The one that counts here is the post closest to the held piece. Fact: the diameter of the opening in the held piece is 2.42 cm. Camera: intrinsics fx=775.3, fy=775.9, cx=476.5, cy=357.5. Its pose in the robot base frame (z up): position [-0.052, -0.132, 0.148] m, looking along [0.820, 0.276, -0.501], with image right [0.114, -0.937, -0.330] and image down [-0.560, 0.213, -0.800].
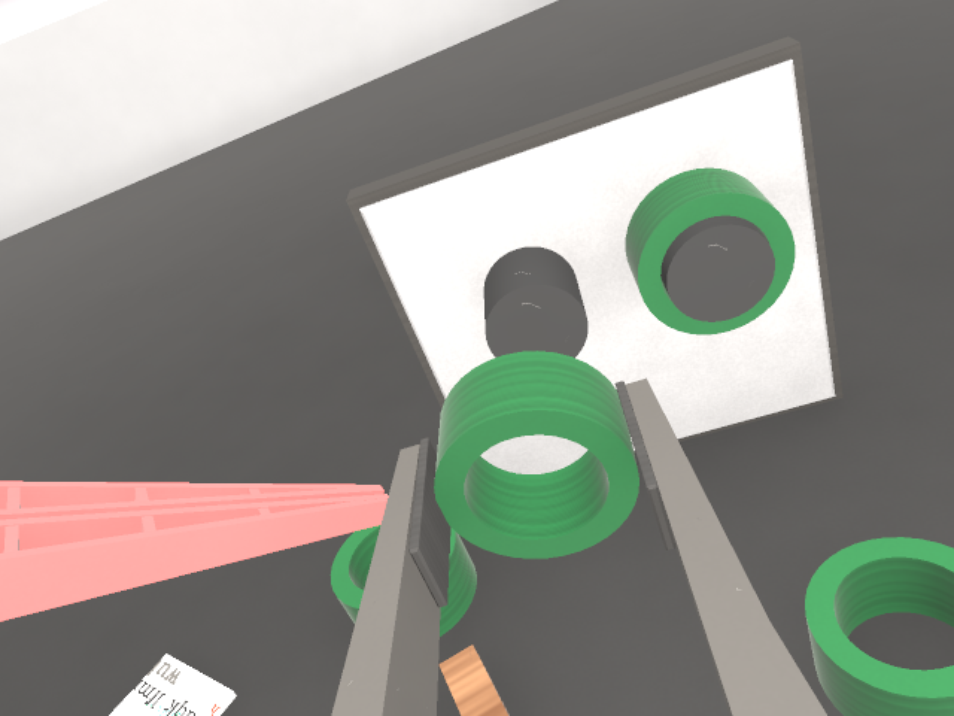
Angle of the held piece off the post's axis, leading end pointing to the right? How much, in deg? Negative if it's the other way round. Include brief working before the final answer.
Leading end at (532, 426)
10 mm back along its center line: (534, 463)
If it were straight, that would be at (536, 461)
The difference has a component of 2.0 px to the left
At about 5.75 px/mm, that's 2.0 / 5.75 = 0.3 mm
Its back end leans asin(0.3 / 10) = 2° that way, so its leading end points to the right
Answer: 2
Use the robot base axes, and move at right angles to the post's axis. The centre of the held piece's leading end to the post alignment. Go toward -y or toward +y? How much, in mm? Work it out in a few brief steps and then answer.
Move to the right ≈ 3.5 mm, along [0.13, -0.97, -0.18]
Move further from the camera ≈ 0.9 mm, along [-0.02, 0.18, -0.98]
y: 3.5 × -0.97 + 0.9 × 0.18 = -3.2 mm
Answer: -y, 3.2 mm
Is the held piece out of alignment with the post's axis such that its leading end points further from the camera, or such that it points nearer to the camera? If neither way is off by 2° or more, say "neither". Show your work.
If it were straight, the held piece would be seen about 37° from end-on
It's seen about 40° from end-on
Its back end leans 40 - 37 = 3° further from the camera, so its leading end points nearer to the camera
Answer: nearer
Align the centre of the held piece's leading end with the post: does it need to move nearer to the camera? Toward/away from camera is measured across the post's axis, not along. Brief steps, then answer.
Leading end at (532, 426), post at (536, 331)
Gap along the axis ≈ 36.0 mm
Pushed straight on, it lands at (521, 329)
Its miss has a component of 3.5 px nearer to the camera
Scale that way ≈ 3.86 px/mm
Offset = 3.5 / 3.86 = 0.9 mm
Answer: no
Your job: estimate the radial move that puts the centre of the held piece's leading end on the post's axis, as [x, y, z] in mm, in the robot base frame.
[0.4, -3.2, -1.5]
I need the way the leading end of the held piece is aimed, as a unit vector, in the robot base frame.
[1.00, 0.09, 0.04]
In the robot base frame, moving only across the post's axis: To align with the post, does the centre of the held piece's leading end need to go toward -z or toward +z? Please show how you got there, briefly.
Move to the right ≈ 3.5 mm, along [0.13, -0.97, -0.18]
Move further from the camera ≈ 0.9 mm, along [-0.02, 0.18, -0.98]
z: 3.5 × -0.18 + 0.9 × -0.98 = -1.5 mm
Answer: -z
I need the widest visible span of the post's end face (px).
103 px
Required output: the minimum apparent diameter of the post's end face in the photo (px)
89 px
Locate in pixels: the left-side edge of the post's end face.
(485, 337)
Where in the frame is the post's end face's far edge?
(542, 373)
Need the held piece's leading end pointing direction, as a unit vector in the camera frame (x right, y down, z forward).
[0.02, -0.57, 0.82]
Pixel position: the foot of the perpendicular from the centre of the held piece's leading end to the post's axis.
(551, 428)
